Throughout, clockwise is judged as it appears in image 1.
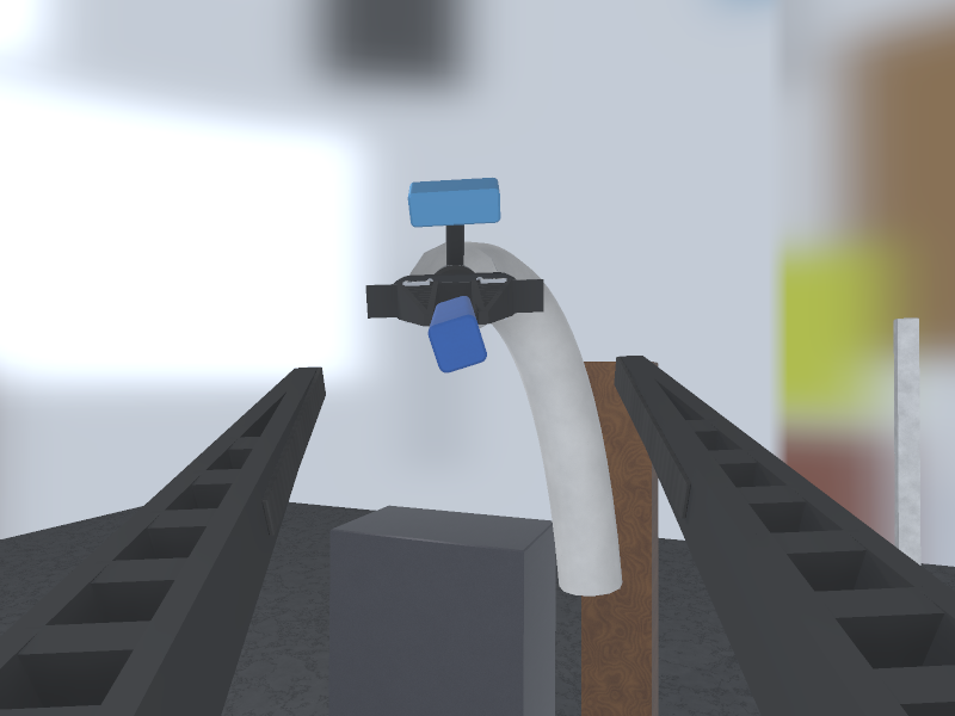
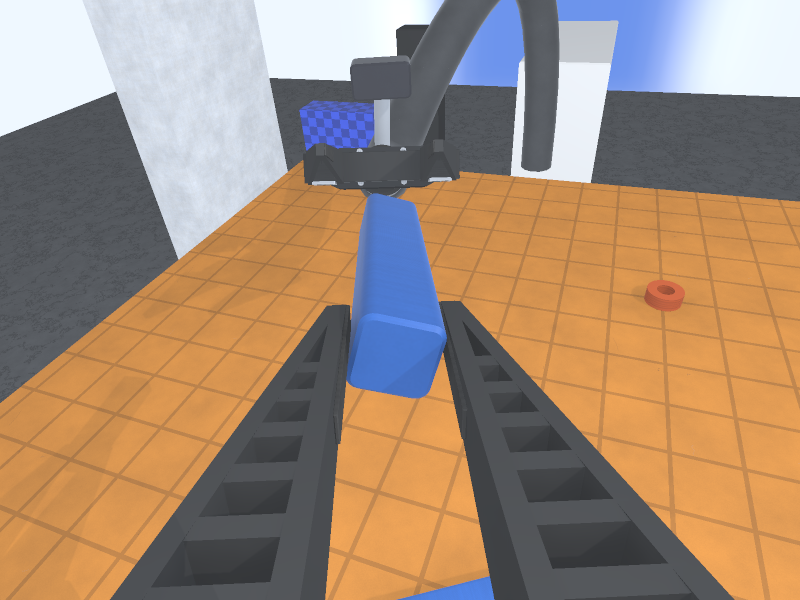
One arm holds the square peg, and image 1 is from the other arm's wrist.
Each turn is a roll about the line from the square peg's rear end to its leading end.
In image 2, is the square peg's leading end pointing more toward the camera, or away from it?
away

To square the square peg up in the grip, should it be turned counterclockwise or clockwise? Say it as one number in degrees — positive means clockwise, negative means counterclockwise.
15
